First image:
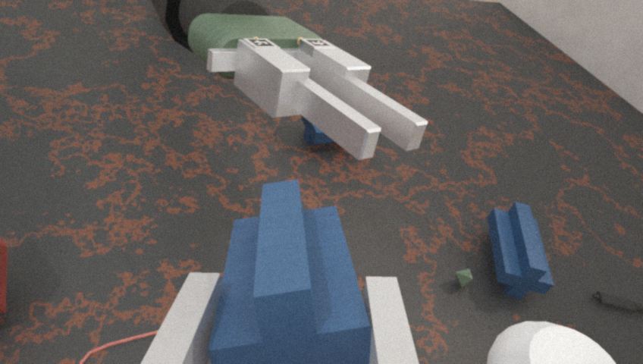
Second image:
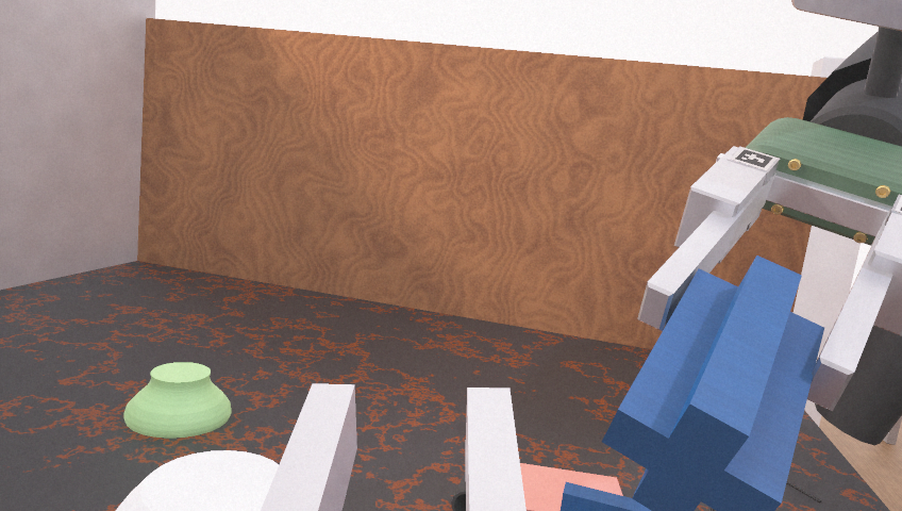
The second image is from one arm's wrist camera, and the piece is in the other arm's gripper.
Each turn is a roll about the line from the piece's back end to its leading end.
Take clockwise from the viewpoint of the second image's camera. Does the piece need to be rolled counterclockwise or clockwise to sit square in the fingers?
Counterclockwise
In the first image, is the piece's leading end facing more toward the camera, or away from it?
Away
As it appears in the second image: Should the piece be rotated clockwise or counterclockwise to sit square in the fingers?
Counterclockwise
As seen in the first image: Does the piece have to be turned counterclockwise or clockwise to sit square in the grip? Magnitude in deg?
Clockwise, 7.5°
